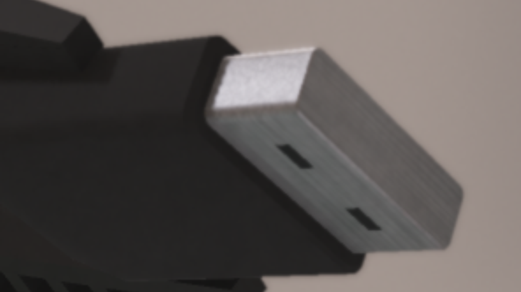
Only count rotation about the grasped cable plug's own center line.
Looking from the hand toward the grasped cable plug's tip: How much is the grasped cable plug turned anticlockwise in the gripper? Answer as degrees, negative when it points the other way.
-14
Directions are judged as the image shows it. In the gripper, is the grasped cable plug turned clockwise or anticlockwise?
Anticlockwise
